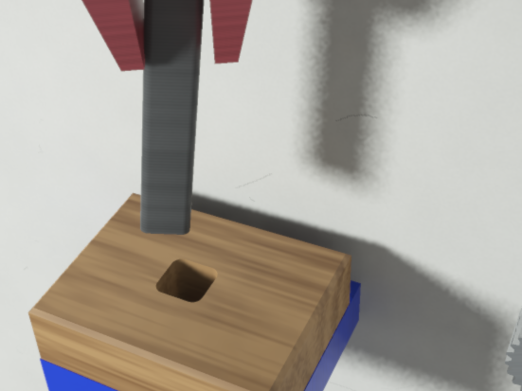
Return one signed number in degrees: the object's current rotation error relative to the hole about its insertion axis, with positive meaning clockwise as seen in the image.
-28
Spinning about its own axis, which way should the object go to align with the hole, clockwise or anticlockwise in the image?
It should go clockwise.
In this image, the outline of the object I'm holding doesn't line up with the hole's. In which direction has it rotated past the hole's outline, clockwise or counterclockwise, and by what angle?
Counterclockwise, 28°.
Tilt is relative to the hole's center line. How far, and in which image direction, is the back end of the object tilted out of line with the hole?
7° to the right
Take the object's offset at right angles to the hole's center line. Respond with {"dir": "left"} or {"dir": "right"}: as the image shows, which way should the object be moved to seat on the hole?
{"dir": "right"}
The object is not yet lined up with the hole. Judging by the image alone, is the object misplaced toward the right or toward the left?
Toward the left
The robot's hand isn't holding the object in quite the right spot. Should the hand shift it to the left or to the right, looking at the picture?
It should shift it to the right.
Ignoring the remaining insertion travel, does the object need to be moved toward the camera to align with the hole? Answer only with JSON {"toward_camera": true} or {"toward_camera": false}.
{"toward_camera": false}
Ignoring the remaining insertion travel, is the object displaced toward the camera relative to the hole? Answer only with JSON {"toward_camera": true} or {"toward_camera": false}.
{"toward_camera": true}
